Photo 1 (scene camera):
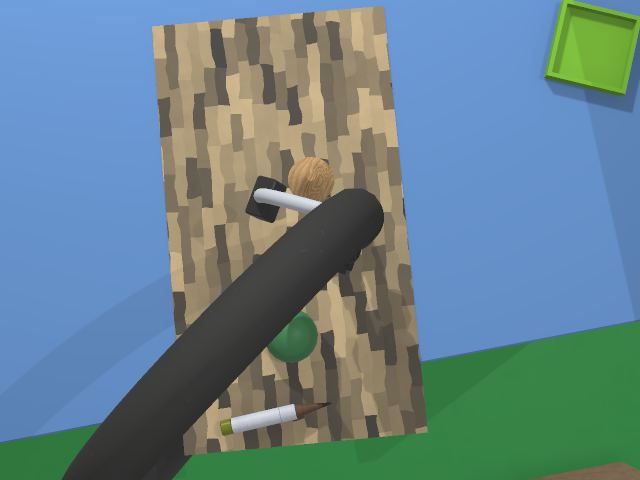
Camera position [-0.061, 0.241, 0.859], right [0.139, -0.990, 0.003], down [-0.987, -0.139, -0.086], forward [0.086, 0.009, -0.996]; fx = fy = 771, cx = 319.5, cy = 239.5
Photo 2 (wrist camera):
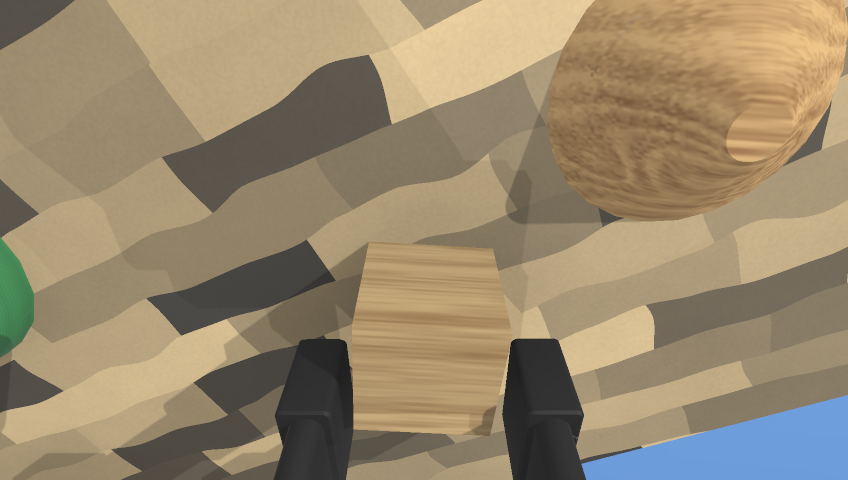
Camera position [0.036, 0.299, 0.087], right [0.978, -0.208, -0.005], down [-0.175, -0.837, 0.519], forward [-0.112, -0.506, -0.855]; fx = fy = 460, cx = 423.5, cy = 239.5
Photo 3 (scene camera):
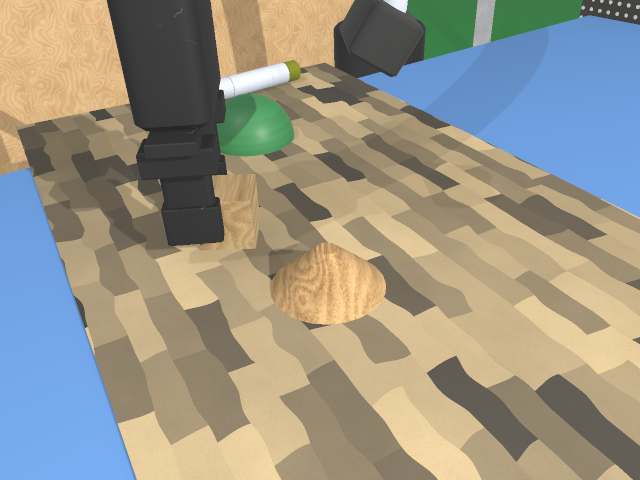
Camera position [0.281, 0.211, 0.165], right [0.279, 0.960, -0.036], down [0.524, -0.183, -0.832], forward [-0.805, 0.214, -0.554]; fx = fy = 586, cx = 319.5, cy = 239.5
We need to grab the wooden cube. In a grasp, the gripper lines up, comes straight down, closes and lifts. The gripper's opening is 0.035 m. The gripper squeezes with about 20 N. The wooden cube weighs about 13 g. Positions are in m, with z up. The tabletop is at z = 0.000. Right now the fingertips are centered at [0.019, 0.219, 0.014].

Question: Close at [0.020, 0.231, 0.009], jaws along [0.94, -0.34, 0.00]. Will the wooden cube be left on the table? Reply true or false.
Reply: false
